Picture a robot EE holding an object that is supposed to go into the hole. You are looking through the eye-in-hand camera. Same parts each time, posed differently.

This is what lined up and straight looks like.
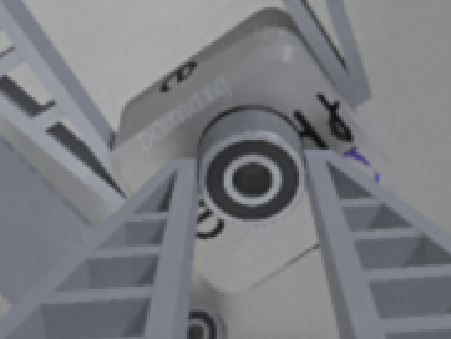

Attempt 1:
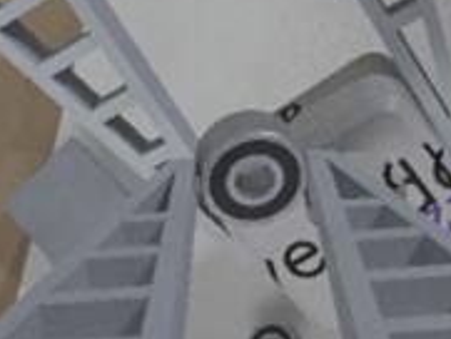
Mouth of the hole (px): [355, 197]
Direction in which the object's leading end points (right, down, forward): [-0.19, -0.39, 0.90]

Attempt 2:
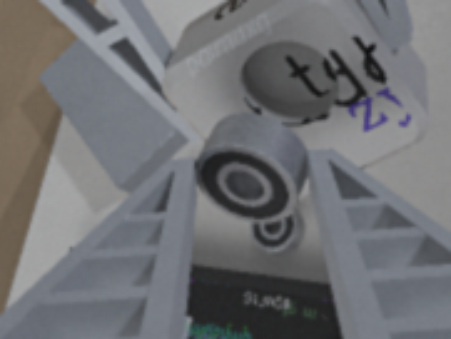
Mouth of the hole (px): [288, 84]
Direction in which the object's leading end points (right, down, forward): [0.31, -0.59, 0.74]

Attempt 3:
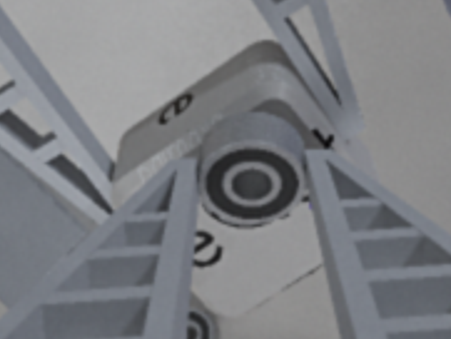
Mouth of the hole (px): [247, 185]
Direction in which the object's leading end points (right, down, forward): [-0.01, -0.54, 0.84]

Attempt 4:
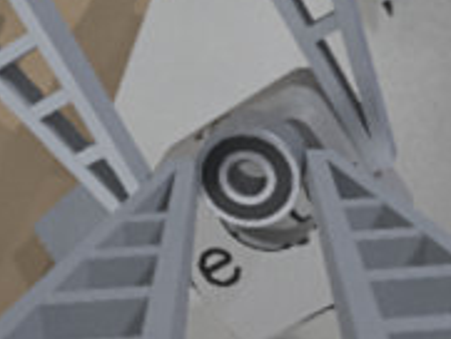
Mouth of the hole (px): [266, 206]
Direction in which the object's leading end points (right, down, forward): [0.17, -0.29, 0.94]

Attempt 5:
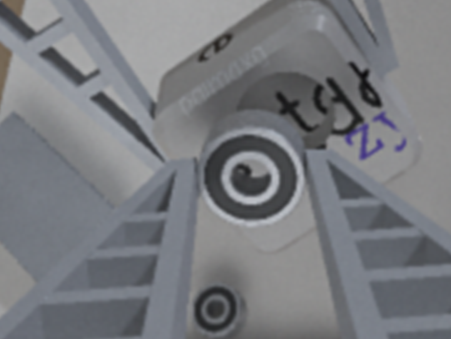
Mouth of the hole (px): [285, 117]
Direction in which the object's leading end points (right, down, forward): [0.06, -0.29, 0.96]

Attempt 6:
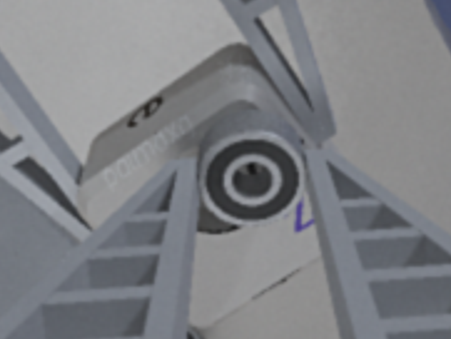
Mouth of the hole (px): [215, 189]
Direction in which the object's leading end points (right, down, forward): [-0.05, -0.37, 0.93]
